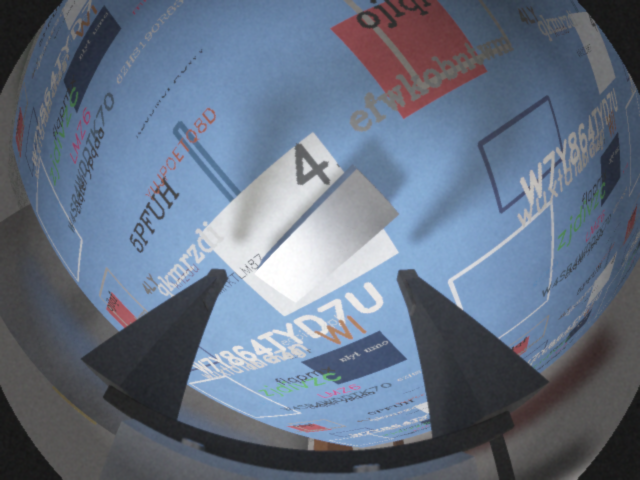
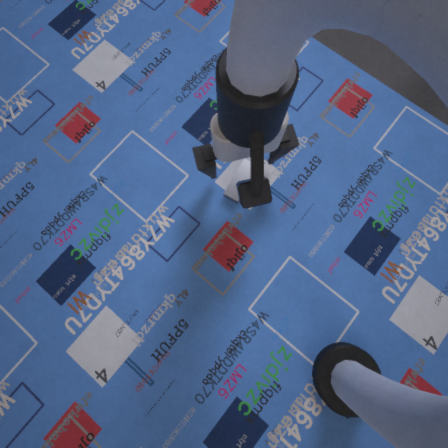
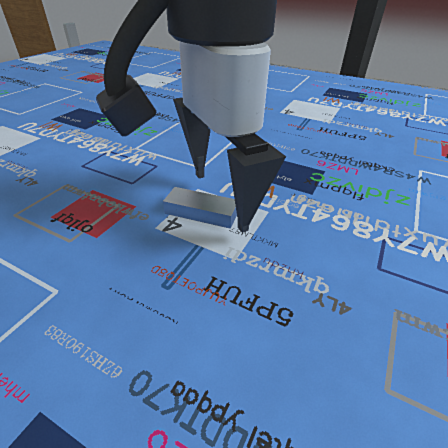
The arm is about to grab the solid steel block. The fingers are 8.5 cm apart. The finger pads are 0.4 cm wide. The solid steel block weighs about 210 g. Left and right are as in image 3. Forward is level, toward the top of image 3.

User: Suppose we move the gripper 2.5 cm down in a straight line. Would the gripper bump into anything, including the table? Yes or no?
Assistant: Yes
